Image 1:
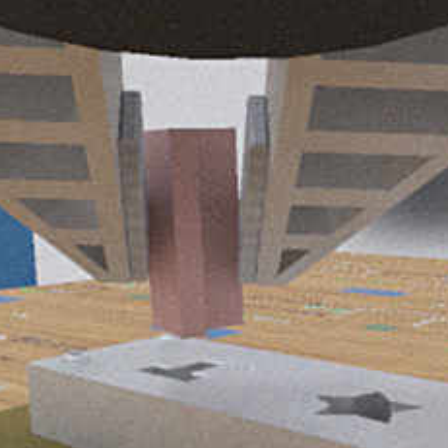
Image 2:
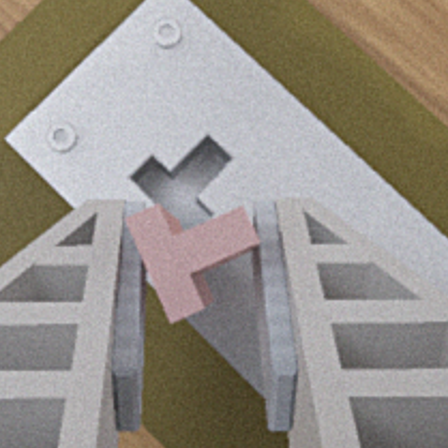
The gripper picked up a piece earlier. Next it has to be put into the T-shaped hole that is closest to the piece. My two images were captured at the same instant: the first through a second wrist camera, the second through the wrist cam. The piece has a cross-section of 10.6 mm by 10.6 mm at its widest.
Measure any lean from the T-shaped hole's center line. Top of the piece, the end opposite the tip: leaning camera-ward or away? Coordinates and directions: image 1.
Camera-ward

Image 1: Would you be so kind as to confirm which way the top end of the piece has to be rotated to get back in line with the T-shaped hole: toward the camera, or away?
Away

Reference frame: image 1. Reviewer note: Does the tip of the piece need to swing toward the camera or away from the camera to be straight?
The tip needs to swing 2.0° toward the camera.

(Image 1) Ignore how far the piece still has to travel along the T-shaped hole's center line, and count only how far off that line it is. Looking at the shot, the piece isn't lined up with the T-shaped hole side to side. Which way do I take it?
Left

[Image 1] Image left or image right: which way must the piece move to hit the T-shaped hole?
Image left

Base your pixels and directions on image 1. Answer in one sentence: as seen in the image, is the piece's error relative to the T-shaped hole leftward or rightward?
Its error is rightward.

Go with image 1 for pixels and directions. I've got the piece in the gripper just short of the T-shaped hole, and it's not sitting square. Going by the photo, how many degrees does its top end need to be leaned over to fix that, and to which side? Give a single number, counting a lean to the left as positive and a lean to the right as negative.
-2.2°

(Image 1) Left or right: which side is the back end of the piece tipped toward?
Left

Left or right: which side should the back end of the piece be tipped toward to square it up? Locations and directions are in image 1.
Right

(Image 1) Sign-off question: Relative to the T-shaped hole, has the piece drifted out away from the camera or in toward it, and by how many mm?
In toward the camera, 11 mm

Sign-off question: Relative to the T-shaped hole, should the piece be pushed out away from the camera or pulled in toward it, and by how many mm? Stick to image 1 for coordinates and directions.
Out away from the camera, 11 mm

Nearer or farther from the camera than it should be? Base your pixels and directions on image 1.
nearer
